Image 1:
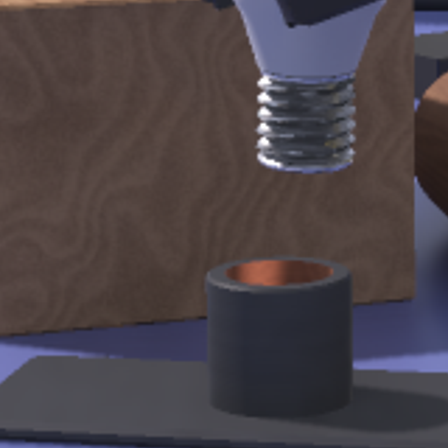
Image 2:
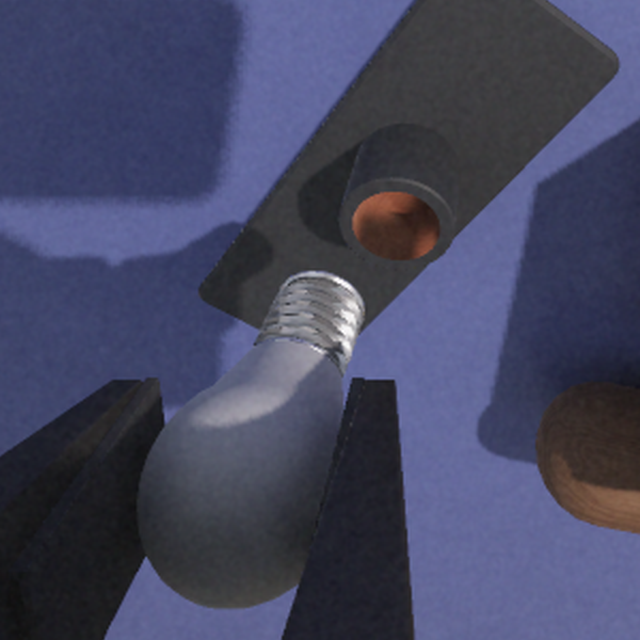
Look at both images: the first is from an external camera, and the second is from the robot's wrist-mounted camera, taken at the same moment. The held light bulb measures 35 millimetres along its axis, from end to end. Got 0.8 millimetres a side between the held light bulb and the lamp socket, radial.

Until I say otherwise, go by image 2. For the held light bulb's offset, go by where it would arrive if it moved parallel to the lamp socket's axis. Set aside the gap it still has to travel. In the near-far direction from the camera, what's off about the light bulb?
It's too far from the camera.

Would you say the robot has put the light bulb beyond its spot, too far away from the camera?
Yes

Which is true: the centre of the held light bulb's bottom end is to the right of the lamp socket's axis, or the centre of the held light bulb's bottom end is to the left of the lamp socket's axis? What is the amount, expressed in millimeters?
left, 7.8 mm

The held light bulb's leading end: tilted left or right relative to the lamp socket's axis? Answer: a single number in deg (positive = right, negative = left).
4

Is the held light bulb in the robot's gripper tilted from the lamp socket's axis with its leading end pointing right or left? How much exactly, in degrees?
right, 4°
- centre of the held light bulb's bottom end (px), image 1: (305, 161)
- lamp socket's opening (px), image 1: (279, 272)
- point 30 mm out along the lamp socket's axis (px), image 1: (275, 34)
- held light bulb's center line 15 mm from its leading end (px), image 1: (308, 41)
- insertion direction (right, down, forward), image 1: [0.00, 0.99, 0.17]
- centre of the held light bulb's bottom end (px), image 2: (323, 301)
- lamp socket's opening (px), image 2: (396, 227)
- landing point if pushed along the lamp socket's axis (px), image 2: (344, 227)
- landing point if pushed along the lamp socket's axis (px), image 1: (306, 285)

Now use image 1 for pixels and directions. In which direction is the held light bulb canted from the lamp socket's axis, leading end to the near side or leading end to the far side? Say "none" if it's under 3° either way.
far side

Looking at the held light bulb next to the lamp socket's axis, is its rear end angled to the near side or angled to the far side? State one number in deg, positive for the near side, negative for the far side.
4
